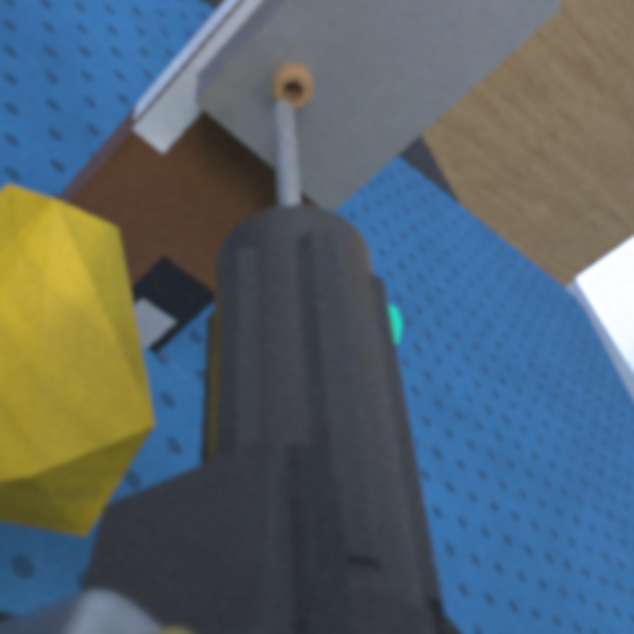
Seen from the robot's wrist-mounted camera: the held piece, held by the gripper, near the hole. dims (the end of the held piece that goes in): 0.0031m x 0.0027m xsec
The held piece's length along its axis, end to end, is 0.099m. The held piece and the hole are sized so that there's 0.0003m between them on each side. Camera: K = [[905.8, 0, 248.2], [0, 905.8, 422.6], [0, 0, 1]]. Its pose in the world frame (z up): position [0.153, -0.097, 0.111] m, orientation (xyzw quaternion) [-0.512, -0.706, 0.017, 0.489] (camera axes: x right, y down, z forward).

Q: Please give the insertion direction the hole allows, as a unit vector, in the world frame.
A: [-1.00, 0.00, 0.00]
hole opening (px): (292, 91)
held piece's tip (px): (283, 108)
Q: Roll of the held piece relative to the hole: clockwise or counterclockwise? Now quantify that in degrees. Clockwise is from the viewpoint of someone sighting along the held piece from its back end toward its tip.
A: Can't tell exactly from this view: probably between 13° clockwise and 20° counterclockwise. I'd look again from closer, or from another side.
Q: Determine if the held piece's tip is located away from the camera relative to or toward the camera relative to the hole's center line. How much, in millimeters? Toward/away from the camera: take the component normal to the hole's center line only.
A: 0.2 mm away
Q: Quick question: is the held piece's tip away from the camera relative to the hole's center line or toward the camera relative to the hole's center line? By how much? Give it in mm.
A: 0.2 mm away
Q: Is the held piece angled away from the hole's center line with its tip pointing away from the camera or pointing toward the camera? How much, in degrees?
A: 0°
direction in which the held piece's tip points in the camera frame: [0.00, -0.71, 0.71]
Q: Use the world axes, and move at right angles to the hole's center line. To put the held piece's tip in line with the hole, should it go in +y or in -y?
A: +y
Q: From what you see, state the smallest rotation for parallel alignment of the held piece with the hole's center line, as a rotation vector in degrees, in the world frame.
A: [0, 0, 0]
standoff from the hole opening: 5.1 mm
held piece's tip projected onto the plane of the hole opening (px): (282, 93)
